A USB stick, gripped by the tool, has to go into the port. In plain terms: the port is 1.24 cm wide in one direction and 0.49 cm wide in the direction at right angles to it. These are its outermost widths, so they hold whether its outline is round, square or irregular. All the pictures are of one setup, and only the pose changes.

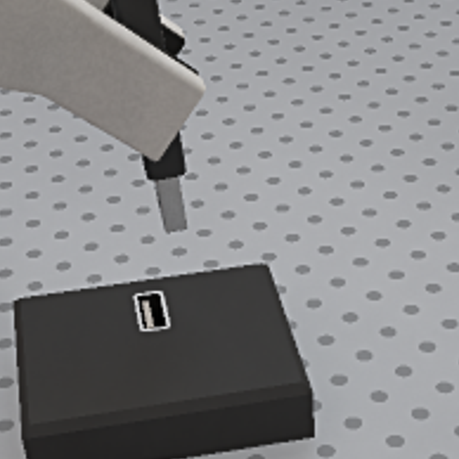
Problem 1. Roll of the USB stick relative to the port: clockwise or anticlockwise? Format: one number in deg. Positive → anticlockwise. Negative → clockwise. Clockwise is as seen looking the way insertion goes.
0
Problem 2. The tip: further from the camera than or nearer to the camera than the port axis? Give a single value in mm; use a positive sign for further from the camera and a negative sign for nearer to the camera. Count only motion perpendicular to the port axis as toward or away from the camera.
0.2
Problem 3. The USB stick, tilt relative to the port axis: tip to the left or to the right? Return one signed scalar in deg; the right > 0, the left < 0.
4
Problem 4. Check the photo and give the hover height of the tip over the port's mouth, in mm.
21.7 mm

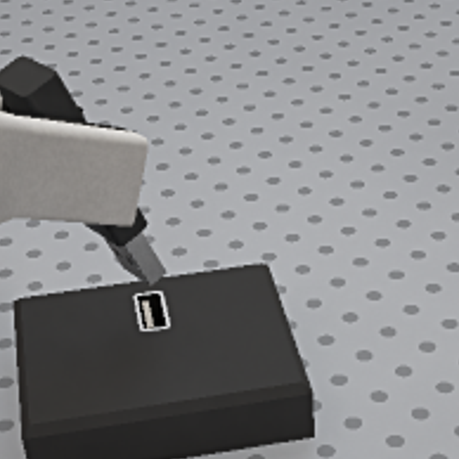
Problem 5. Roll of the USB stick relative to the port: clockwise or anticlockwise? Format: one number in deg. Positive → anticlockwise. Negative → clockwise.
25
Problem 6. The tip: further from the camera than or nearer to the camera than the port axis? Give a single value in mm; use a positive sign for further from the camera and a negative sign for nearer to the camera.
-3.3
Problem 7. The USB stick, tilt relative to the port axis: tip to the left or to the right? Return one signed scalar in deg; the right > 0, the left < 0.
21
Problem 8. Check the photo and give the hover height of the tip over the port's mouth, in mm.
12.4 mm

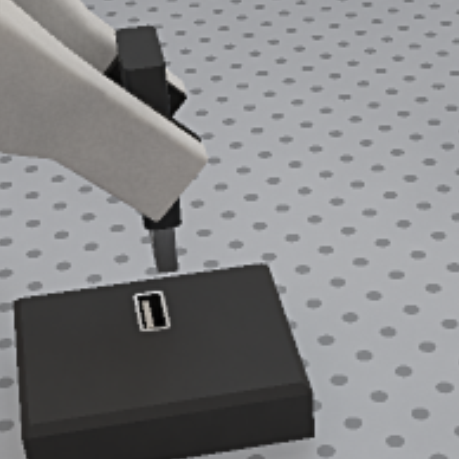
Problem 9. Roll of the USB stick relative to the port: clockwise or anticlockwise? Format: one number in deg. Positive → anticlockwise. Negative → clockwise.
0
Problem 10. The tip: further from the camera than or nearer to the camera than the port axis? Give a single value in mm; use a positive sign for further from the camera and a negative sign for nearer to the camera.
6.4
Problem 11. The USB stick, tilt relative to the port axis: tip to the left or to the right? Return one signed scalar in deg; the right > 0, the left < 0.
0
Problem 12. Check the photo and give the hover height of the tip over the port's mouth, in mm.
9.0 mm

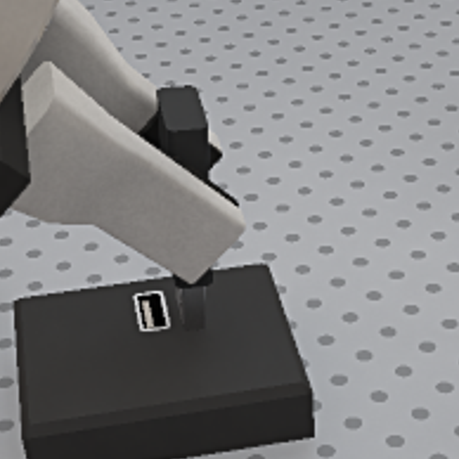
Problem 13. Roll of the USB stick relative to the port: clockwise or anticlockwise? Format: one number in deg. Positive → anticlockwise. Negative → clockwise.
0
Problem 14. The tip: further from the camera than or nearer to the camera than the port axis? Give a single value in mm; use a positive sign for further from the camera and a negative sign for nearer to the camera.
-3.6
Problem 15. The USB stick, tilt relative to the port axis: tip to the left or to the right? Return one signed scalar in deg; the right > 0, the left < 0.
-3
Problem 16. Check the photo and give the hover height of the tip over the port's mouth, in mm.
1.0 mm

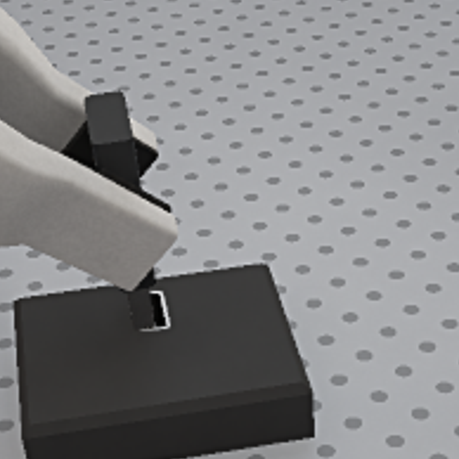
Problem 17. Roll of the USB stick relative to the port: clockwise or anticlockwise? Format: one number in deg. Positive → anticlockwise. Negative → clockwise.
0
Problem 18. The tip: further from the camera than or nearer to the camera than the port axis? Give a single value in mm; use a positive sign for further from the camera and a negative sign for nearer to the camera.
-0.3
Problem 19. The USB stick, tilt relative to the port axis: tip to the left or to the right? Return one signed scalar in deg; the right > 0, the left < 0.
1
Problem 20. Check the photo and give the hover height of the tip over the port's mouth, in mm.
0.8 mm

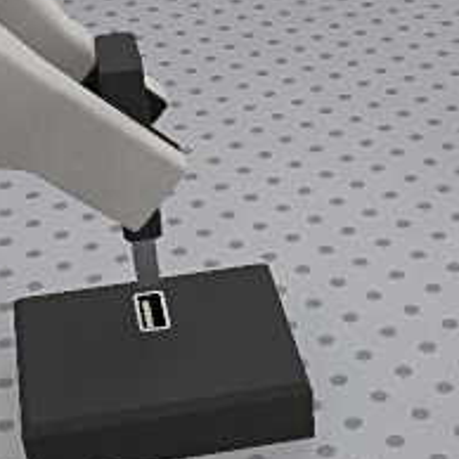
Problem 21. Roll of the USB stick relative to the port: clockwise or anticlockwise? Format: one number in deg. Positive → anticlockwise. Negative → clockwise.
0
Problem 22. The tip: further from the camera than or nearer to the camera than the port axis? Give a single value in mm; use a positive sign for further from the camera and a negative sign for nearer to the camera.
0.0
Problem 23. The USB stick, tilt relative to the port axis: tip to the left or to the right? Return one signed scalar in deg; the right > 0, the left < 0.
0
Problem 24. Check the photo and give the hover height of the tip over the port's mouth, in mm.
10.3 mm

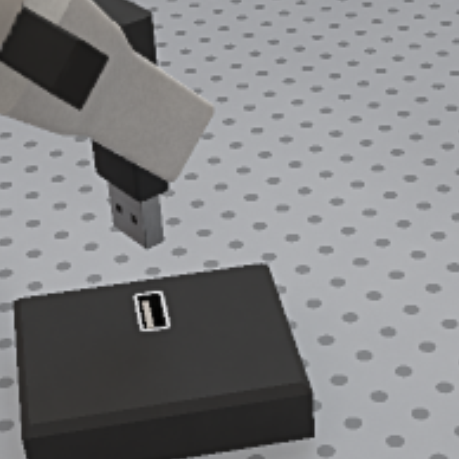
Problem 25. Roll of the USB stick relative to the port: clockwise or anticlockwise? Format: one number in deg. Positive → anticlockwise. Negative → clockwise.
29
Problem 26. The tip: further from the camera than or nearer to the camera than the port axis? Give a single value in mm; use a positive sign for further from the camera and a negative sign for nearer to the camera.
2.2
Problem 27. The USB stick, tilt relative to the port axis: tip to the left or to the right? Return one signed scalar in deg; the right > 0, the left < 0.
-1
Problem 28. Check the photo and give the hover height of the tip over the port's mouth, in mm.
17.7 mm

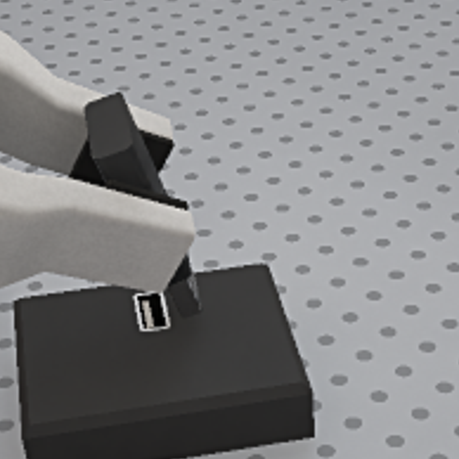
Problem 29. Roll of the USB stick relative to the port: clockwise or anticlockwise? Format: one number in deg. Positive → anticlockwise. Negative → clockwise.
-2
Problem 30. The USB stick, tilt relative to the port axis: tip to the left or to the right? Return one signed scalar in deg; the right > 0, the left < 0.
14
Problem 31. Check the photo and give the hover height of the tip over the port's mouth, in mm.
3.5 mm
